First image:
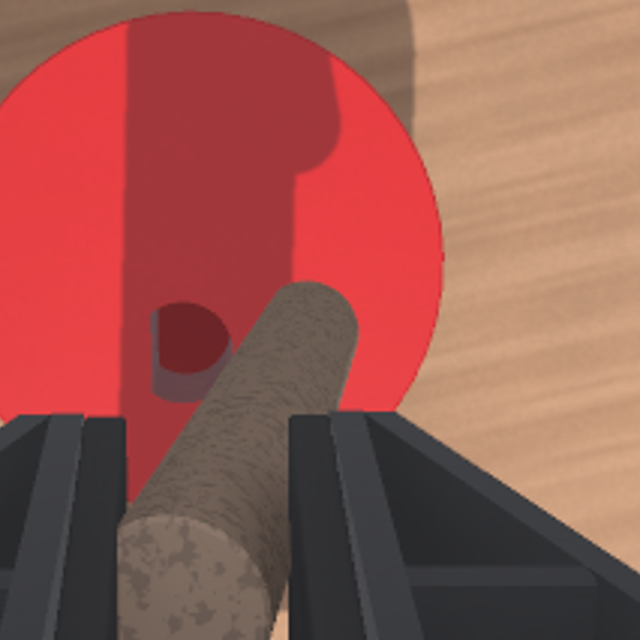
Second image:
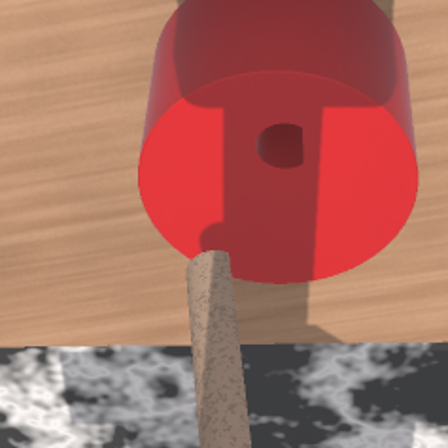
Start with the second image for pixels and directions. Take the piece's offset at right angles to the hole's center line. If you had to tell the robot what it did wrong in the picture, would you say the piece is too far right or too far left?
I'd say it's too far left.
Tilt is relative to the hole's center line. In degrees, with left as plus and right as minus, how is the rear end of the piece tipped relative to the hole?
-7°
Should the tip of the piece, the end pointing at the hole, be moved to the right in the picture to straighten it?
Yes
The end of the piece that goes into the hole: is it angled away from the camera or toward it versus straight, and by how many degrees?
Away from the camera, 3°
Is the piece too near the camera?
No
